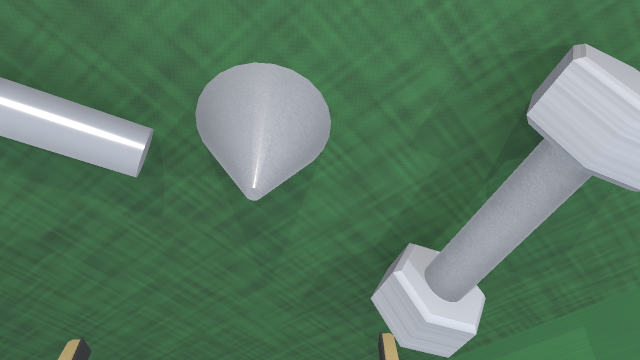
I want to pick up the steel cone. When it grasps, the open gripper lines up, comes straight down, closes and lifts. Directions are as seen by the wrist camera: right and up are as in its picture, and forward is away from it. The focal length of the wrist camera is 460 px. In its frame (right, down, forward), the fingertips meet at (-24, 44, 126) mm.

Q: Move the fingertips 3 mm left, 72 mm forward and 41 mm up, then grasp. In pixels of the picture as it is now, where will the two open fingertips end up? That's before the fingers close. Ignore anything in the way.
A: (165, 189) and (350, 185)

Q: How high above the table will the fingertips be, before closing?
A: 30 mm

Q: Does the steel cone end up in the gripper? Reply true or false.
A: false

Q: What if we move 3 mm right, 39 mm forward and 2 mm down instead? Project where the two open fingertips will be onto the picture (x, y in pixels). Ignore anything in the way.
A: (150, 311) and (373, 307)

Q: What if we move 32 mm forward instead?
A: (134, 311) and (366, 306)

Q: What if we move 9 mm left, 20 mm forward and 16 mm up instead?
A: (91, 272) and (343, 267)

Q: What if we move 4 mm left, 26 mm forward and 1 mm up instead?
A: (116, 314) and (357, 310)

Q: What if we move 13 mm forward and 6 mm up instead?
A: (109, 309) and (373, 304)
